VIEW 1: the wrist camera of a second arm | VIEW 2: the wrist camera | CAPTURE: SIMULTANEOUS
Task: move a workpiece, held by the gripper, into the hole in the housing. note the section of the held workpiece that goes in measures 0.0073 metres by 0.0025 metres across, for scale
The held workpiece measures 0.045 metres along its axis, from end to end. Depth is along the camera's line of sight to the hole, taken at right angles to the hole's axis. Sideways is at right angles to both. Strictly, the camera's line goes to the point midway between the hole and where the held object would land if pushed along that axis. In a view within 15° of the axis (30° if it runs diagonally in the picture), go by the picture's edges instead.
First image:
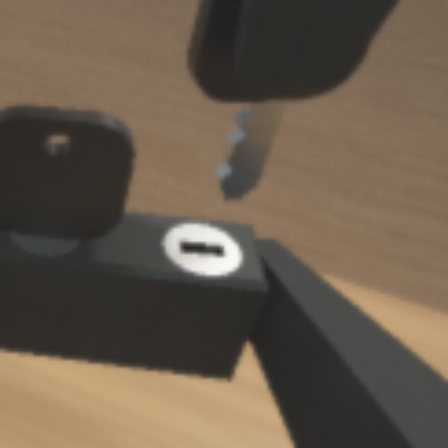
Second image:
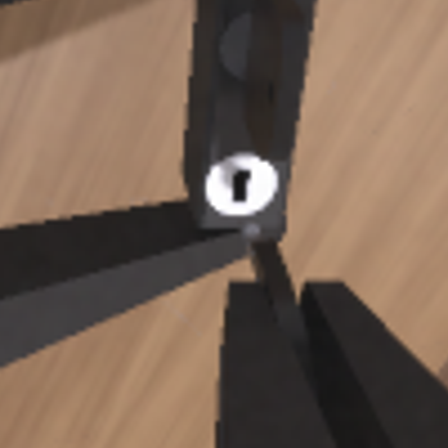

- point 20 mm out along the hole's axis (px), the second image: [260, 239]
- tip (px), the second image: [248, 225]
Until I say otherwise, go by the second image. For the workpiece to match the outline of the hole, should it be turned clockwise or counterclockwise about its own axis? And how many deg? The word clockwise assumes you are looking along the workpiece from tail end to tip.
clockwise, 15.0°
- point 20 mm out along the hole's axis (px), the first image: [230, 159]
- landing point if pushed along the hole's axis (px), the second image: [236, 191]
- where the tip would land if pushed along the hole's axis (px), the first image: [210, 252]
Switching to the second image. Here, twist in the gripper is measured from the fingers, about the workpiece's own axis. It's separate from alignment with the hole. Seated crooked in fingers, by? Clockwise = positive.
-15.0°
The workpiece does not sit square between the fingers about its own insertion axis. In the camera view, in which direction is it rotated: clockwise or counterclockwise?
Counterclockwise
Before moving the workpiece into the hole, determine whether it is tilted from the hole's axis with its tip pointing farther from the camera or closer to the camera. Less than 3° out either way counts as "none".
none
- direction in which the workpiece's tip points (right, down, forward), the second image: [0.00, -0.55, 0.84]
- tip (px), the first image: [229, 196]
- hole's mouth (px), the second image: [241, 185]
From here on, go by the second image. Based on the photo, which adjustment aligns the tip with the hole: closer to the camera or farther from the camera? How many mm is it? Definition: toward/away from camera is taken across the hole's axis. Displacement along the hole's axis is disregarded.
closer, 1 mm
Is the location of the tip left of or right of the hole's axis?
left
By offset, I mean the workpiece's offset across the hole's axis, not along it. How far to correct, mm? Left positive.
-1 mm
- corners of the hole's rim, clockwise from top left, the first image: [178, 240], [223, 245], [225, 257], [179, 252]
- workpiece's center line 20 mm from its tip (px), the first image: [262, 94]
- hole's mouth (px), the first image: [201, 248]
